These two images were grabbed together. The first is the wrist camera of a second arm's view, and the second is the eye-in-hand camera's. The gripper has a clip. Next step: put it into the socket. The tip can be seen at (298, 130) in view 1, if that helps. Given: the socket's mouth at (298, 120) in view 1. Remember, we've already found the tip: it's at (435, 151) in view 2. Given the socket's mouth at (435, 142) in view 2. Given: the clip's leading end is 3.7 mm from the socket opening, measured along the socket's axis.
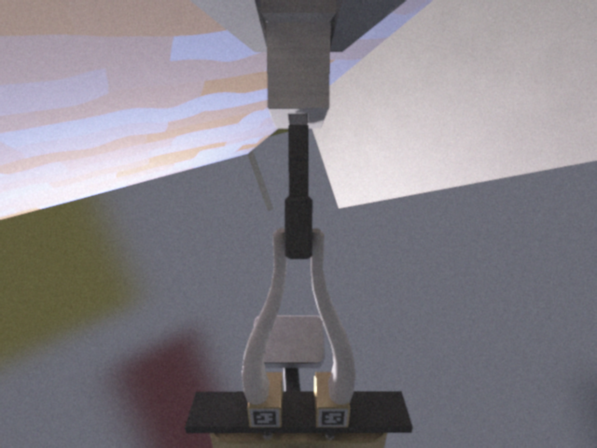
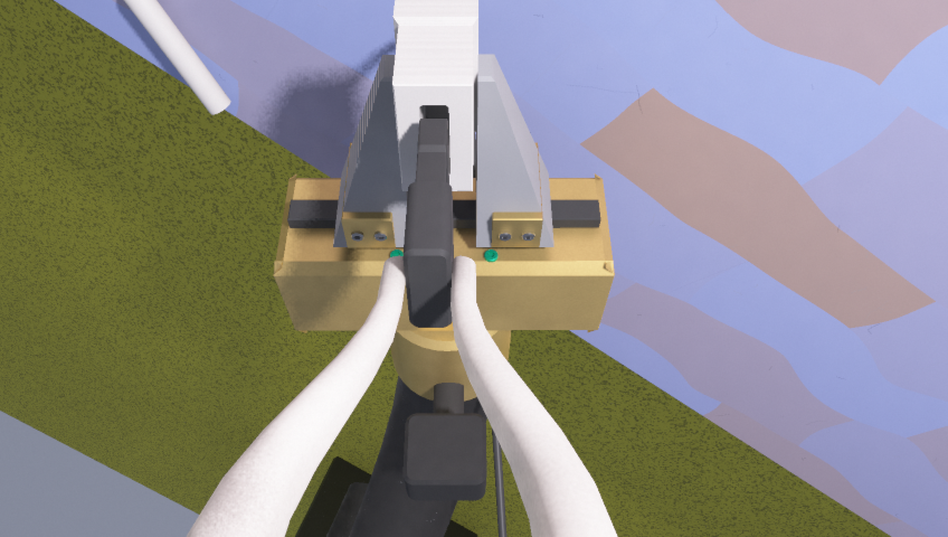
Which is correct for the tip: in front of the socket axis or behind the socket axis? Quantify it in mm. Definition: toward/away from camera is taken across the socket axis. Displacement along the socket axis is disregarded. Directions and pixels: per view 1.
0.0 mm

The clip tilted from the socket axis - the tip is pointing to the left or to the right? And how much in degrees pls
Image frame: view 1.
left, 0.1°

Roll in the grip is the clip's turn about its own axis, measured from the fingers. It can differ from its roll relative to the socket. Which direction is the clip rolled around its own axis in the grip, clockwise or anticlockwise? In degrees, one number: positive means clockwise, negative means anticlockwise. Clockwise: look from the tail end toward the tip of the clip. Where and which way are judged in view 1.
0.0

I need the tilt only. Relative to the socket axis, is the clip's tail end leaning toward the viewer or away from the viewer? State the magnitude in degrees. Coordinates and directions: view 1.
toward, 0.2°
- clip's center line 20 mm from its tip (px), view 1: (298, 182)
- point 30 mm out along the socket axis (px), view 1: (298, 198)
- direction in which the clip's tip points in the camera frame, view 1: [0.00, -0.99, -0.13]
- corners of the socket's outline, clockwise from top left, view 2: (418, 105), (448, 104), (450, 175), (423, 175)
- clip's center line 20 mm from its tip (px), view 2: (432, 204)
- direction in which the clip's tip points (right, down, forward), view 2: [0.00, -0.76, 0.65]
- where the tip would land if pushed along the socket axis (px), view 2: (435, 142)
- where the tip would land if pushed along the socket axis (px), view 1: (298, 120)
